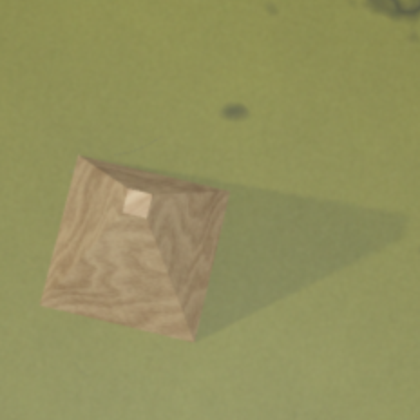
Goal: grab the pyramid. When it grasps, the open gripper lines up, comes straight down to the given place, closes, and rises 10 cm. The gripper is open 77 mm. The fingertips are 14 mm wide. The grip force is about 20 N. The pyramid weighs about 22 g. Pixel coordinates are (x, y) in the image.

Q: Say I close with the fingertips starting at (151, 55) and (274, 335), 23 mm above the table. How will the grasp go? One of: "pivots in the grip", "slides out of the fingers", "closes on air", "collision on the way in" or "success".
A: slides out of the fingers
